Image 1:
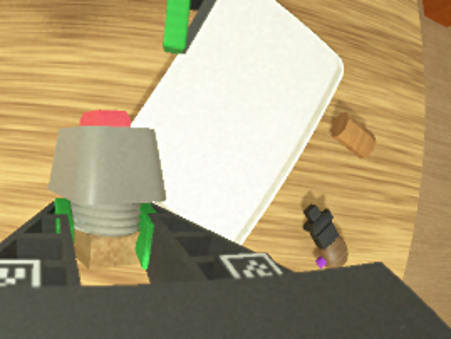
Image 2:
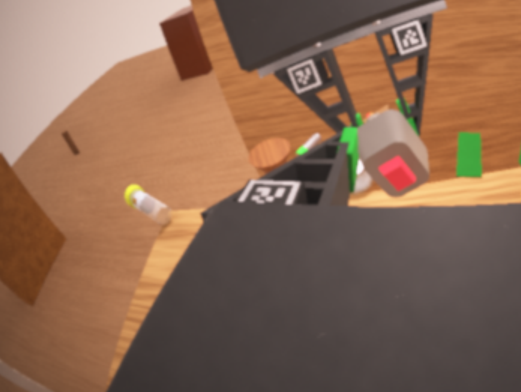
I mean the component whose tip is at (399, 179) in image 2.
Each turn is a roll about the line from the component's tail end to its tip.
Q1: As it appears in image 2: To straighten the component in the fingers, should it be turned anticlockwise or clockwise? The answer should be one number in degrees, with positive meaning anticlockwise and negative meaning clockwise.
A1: -14
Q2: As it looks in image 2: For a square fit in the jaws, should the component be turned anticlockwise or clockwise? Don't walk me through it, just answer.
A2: clockwise
